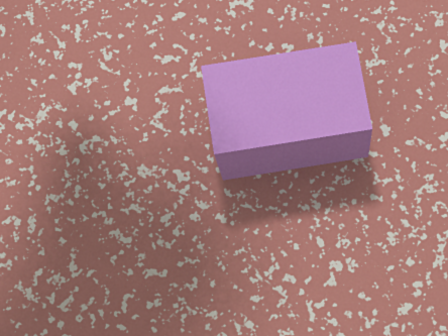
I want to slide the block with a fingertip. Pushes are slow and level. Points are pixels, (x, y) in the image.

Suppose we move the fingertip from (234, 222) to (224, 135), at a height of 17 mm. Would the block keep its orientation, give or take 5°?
No.
